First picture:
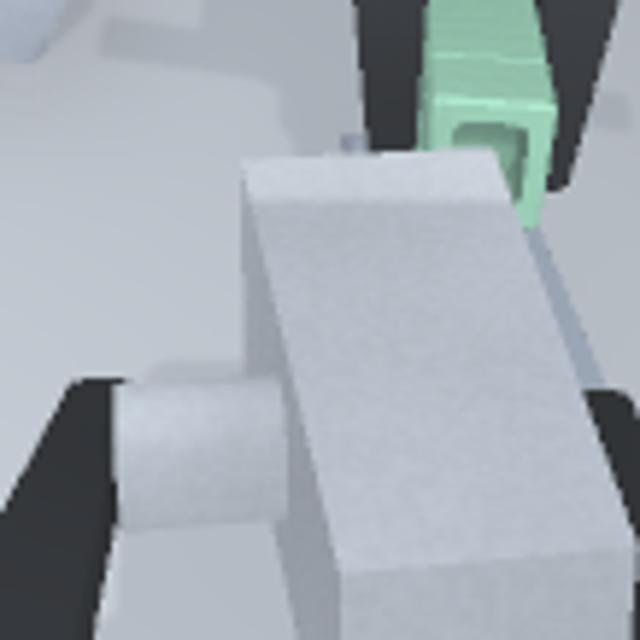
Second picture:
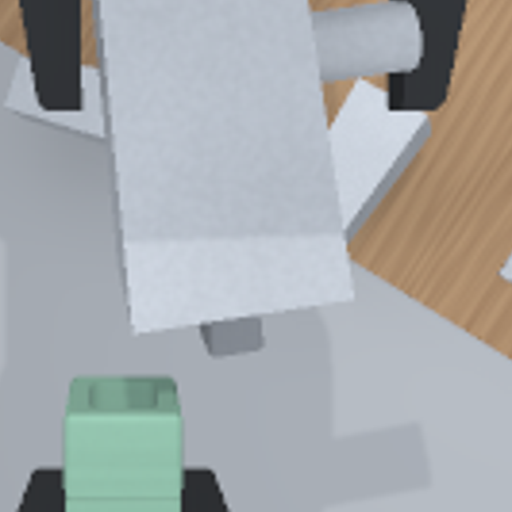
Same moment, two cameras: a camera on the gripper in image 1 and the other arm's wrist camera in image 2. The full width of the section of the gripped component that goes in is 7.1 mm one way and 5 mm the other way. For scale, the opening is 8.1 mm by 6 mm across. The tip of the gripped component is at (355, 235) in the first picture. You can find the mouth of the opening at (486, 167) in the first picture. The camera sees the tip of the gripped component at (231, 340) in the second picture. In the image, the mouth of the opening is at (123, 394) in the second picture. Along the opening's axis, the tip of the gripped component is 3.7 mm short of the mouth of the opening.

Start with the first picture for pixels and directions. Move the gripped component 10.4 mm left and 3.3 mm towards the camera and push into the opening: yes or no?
No. That move goes the wrong way. Swing the gripped component's rear end 9 degrees left and 6 degrees away from the camera, pivoting on its tip. Turn it 3 degrees clockwise, as seen from its rear end. Move the gripped component 10.4 mm right and 3.3 mm towards the camera. Then guide it straight in.
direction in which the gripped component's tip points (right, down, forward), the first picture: [-0.14, -0.35, 0.93]
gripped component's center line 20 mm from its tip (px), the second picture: (204, 126)
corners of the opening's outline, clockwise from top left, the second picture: (90, 381), (156, 381), (159, 409), (87, 409)
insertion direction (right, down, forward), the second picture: [0.00, 0.99, 0.12]
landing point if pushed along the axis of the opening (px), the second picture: (230, 379)
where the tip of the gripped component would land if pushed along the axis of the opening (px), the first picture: (355, 208)
